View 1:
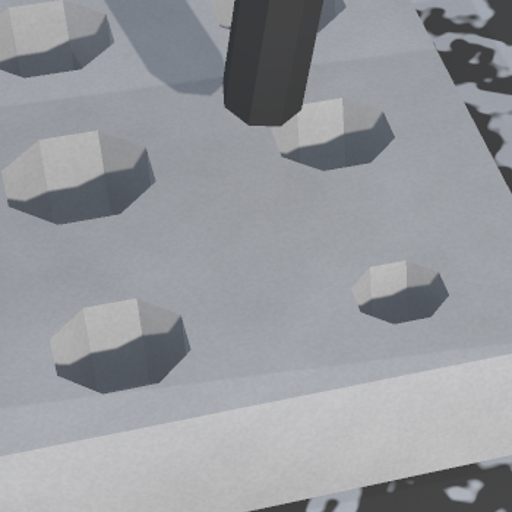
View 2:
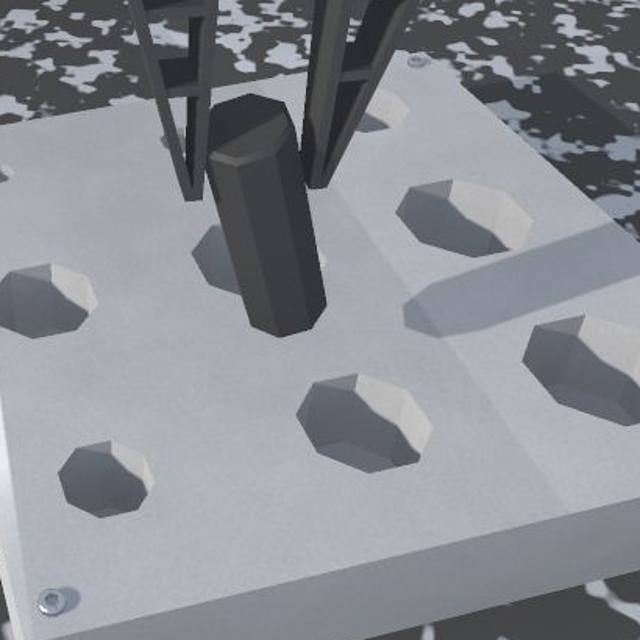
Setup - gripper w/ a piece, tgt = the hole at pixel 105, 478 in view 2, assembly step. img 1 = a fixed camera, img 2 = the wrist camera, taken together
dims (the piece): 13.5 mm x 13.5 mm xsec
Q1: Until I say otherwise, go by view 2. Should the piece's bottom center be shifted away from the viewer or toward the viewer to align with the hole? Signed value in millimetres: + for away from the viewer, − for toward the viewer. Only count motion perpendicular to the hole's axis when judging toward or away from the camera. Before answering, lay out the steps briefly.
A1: View 2: bottom at (285, 306), hole at (105, 478)
View 1: bottom at (261, 98), hole at (400, 291)
Let g be the gap along the axis, d the offset away from view 2's camera, and s the offset to the right in view 2
s ≈ 28.8 mm
In view 2 it looks 29.6 mm out along the axis: 0.62 g + 0.78 d - 0.1 s = 29.6
In view 1 it looks -23.6 mm across the axis (right is positive): -0.99 d + 0.14 s = -23.6
Solving: g = 17.3 mm, d = 27.9 mm
Answer: -27.9
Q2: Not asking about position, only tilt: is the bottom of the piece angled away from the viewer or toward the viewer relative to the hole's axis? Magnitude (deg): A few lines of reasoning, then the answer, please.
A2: If it were straight, the piece would be seen about 48° from end-on
It's seen about 35° from end-on
Its tail end leans 48 - 35 = 13° toward the viewer, so its bottom points away from the viewer
Answer: Away, 13°
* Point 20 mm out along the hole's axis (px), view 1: (398, 198)
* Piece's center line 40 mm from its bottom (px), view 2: (249, 153)
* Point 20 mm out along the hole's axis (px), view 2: (104, 399)
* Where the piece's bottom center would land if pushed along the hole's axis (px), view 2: (276, 374)
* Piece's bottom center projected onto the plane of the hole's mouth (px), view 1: (268, 178)
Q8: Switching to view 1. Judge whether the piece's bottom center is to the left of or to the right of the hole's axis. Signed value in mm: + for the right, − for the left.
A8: -22.0
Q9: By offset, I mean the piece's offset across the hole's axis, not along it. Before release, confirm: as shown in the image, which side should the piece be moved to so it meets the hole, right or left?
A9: Right
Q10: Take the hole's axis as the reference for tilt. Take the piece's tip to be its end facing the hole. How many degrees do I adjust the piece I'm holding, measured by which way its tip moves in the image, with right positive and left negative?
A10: 10°
